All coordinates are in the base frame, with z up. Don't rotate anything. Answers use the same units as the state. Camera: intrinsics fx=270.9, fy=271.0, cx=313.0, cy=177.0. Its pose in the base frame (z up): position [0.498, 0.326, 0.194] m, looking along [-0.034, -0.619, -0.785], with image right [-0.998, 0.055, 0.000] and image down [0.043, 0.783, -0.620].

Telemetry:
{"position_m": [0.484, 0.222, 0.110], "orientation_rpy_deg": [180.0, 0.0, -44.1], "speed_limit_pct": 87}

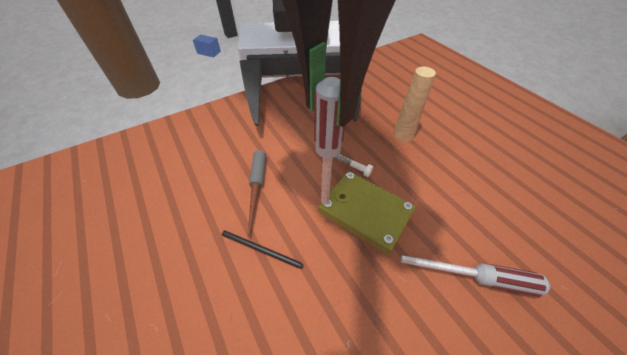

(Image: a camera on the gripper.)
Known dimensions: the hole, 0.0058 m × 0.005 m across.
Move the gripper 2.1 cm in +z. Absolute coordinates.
[0.484, 0.222, 0.131]
